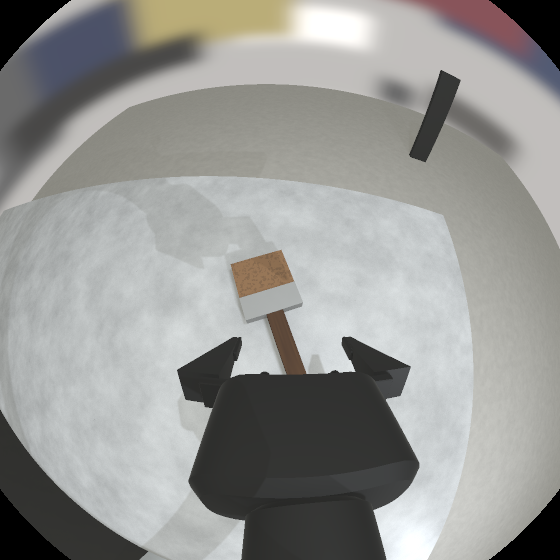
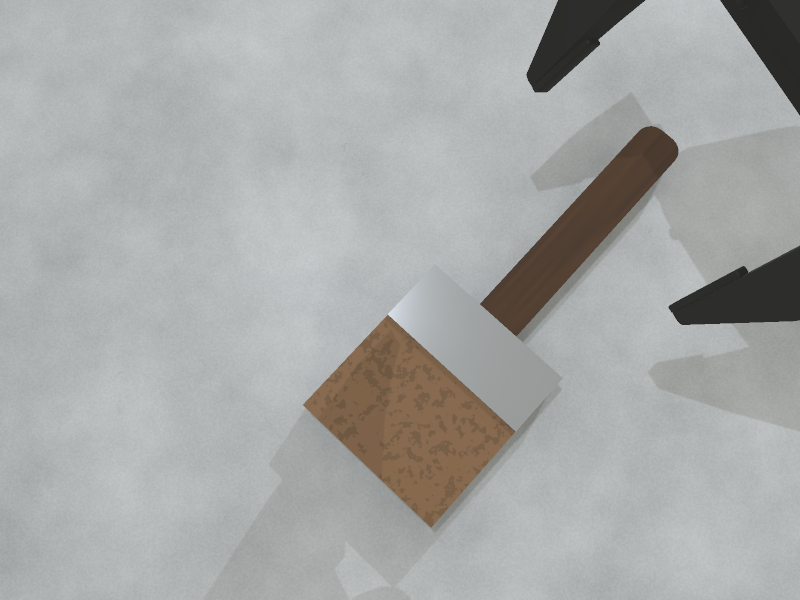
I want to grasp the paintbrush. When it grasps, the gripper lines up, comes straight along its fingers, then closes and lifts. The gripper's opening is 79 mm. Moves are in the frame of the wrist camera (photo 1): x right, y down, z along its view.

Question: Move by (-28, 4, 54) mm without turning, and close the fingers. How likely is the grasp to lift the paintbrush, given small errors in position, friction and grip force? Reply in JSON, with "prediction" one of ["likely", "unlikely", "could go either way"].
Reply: {"prediction": "likely"}

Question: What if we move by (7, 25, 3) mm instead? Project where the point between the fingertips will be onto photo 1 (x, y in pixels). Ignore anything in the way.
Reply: (300, 369)

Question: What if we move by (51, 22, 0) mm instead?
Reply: (353, 364)
